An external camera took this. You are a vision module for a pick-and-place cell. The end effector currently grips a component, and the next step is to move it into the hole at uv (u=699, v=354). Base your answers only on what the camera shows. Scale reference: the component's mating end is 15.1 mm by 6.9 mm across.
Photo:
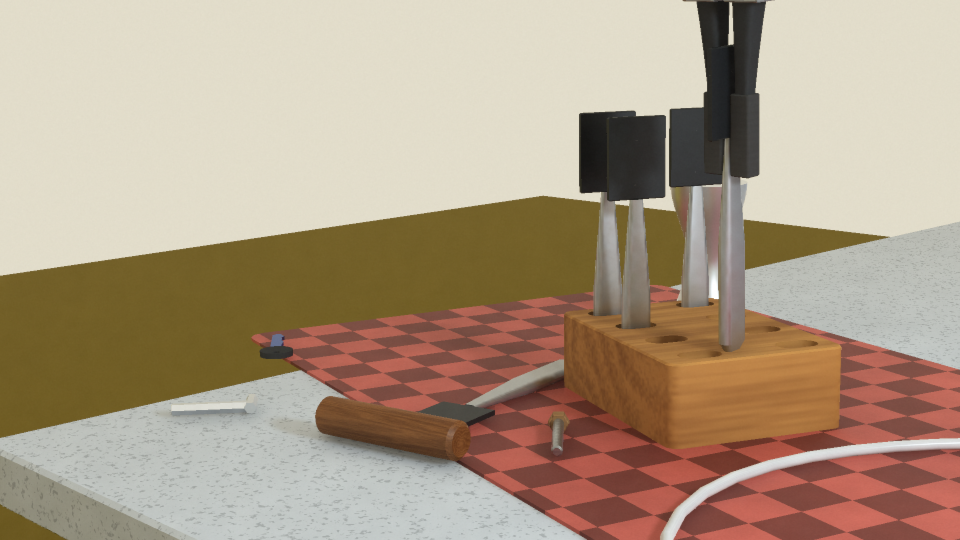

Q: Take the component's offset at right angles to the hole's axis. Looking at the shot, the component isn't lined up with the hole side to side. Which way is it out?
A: Right
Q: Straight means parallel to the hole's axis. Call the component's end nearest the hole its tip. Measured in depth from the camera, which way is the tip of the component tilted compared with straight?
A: Away from the camera
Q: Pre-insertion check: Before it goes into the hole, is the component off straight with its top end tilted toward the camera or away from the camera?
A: Its top end is tilted 4.0° toward the camera.
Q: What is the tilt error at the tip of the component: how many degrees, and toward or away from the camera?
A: 4.0° away from the camera
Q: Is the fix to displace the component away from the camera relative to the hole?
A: No
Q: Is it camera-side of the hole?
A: No.
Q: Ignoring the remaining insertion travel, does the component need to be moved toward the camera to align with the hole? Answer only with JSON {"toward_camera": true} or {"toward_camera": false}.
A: {"toward_camera": true}
